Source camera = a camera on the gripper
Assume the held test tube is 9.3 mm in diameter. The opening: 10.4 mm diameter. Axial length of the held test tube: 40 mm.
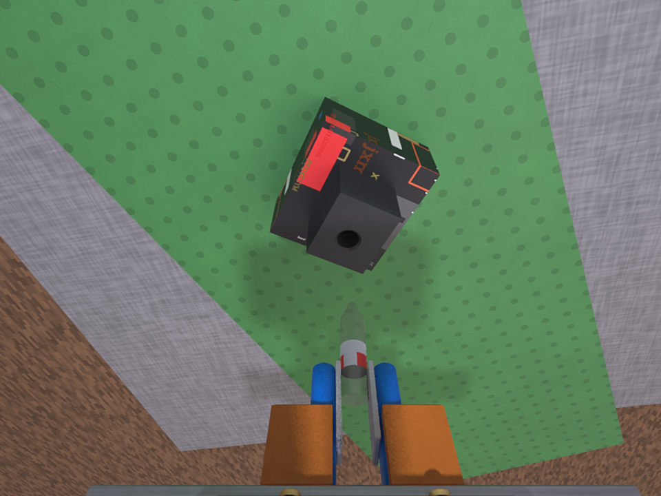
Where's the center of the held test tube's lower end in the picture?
[351, 303]

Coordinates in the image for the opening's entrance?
[348, 240]

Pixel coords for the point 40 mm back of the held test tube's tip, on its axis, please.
[354, 399]

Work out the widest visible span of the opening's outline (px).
22 px

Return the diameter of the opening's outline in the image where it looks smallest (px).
18 px

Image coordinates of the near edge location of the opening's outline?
[347, 231]

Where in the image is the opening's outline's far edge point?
[348, 249]

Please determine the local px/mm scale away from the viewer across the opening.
1.7

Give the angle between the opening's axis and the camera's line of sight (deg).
37 degrees

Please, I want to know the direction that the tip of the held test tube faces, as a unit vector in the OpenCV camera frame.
[0.01, -0.69, 0.73]

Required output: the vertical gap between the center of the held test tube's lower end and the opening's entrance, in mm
37.9 mm

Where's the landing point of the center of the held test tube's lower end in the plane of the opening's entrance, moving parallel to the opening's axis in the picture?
[349, 245]

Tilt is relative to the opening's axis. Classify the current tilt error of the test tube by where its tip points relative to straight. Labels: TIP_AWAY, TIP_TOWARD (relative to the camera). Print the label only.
TIP_TOWARD

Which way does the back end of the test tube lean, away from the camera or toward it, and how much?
Away from the camera, 6 degrees.

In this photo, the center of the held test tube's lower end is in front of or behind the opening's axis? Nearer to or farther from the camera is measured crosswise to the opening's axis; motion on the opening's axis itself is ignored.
behind

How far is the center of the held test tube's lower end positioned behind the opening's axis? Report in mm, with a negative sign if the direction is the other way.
+2.9
